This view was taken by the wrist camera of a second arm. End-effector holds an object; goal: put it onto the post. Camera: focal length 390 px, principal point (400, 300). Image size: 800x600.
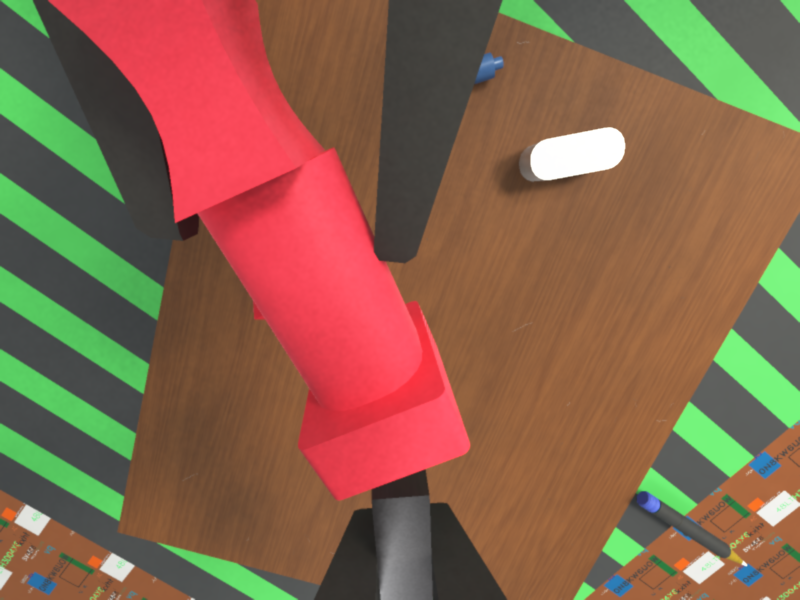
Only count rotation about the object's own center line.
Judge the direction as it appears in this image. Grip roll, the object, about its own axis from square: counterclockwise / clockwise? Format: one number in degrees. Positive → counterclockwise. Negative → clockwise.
8
